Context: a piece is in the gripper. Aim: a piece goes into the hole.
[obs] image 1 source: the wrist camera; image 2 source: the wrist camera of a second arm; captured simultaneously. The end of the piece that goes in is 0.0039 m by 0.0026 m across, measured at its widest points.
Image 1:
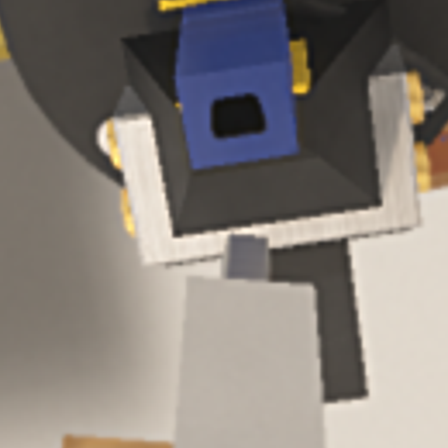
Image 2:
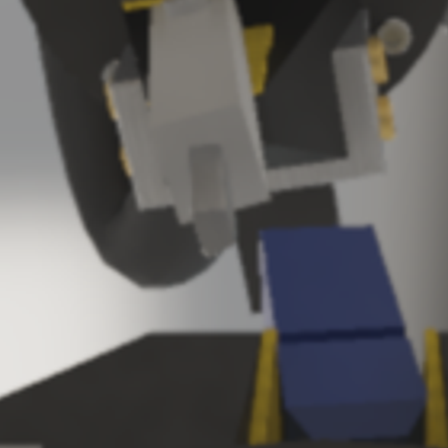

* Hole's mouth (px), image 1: [237, 116]
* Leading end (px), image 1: [246, 249]
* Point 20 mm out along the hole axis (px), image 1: [235, 217]
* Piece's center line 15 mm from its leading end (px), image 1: [246, 341]
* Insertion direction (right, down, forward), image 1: [-0.02, -0.61, 0.79]
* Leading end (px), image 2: [215, 231]
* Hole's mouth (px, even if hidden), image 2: [317, 287]
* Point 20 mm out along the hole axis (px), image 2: [294, 177]
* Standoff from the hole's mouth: 11 mm
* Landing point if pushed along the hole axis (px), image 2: [220, 296]
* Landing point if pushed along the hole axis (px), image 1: [247, 194]

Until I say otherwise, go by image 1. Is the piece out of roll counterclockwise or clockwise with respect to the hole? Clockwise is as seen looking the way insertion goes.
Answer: Clockwise

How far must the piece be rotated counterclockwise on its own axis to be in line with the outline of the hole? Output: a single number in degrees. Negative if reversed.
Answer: +14

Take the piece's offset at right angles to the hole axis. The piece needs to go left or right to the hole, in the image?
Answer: Left

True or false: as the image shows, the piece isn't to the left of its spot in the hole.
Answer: True

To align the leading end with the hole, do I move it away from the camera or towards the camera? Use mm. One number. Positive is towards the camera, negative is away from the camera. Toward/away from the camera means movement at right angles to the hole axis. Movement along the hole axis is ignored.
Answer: +7

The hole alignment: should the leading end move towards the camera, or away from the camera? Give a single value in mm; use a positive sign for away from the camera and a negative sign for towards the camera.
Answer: -7
